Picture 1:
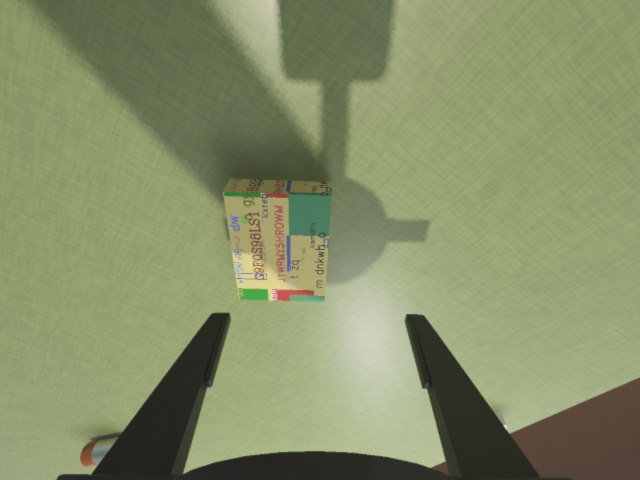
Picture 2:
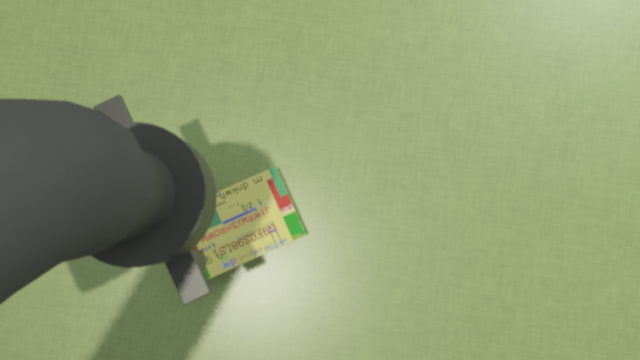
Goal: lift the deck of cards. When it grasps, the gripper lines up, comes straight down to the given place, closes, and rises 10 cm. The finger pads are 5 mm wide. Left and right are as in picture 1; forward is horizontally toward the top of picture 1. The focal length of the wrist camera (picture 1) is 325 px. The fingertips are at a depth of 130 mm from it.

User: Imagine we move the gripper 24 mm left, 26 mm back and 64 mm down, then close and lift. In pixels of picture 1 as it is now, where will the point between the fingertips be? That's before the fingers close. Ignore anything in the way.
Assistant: (279, 263)

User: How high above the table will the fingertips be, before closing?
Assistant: 25 mm

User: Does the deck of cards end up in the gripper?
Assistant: No.

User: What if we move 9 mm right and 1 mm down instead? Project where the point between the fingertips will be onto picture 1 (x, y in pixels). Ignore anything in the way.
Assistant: (340, 314)

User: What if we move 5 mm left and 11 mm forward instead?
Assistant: (305, 297)
